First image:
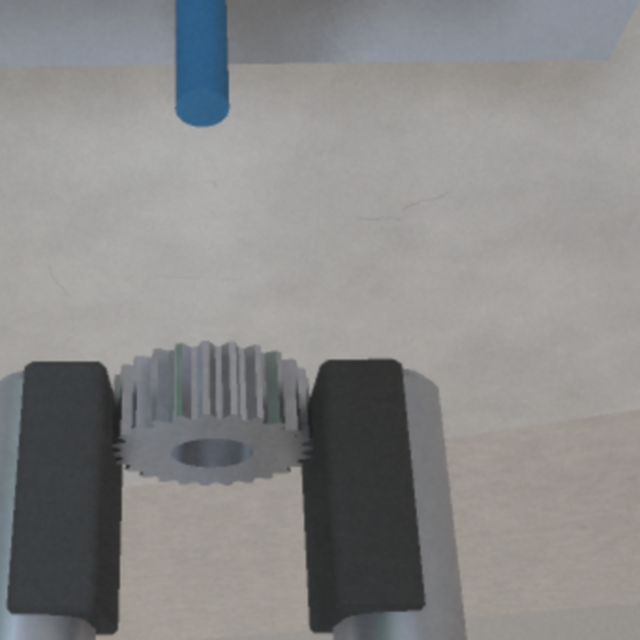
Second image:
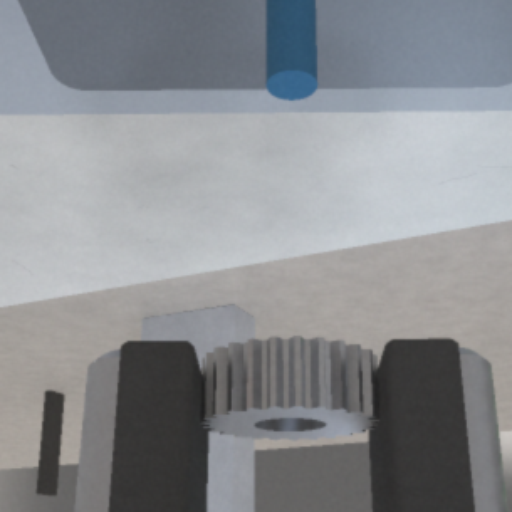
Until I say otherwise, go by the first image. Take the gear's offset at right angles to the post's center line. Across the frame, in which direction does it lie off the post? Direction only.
right
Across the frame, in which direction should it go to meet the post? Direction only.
left
